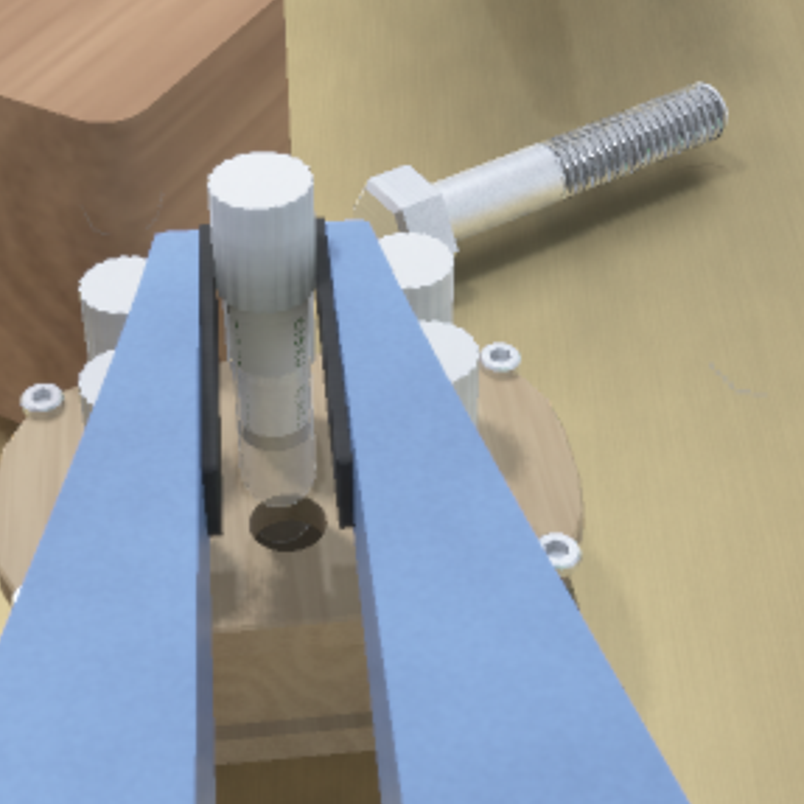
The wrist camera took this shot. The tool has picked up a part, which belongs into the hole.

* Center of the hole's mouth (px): (287, 522)
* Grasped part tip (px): (279, 496)
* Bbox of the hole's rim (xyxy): [248, 494, 327, 552]
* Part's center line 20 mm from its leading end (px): (270, 353)
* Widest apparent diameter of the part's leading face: 34 px
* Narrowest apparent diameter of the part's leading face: 24 px
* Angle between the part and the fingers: 90 degrees
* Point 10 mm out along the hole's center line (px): (284, 457)
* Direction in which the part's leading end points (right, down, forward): [0.06, 0.84, 0.54]
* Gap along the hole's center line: 5.1 mm
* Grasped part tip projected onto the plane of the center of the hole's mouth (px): (281, 528)
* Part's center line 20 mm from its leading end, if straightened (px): (271, 358)
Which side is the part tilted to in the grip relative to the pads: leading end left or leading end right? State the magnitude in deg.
0 degrees
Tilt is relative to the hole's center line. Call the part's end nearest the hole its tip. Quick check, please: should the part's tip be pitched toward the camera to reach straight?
No
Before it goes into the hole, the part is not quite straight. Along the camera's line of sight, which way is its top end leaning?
Away from the camera
